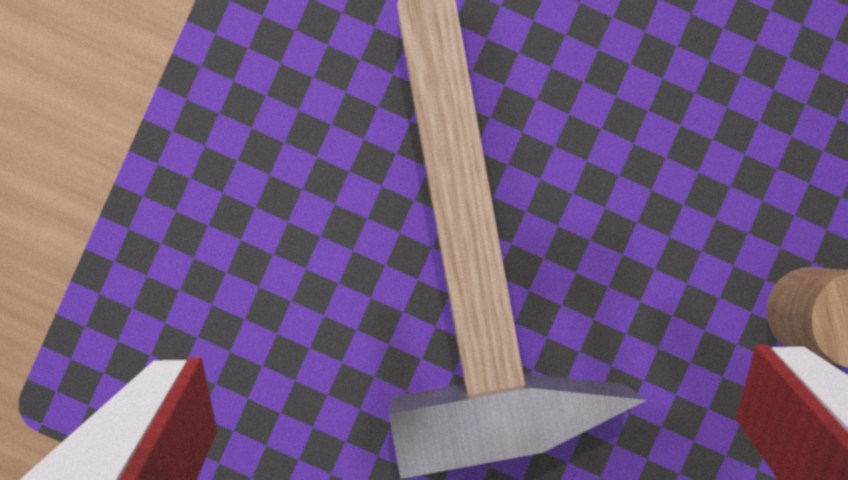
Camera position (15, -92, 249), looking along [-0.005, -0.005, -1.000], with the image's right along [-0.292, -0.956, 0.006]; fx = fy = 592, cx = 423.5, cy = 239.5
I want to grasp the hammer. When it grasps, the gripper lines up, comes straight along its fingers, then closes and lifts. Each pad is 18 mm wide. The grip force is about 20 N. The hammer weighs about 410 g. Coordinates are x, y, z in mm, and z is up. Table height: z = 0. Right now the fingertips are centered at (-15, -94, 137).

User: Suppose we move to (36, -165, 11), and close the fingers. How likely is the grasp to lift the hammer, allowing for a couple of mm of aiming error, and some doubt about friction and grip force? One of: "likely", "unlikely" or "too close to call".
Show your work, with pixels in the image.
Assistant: Open fingertips: (452, 137) and (703, 133)
Their height above the table: 11 mm
Way in: a finger hits the hammer at (449, 167).
Answer: unlikely
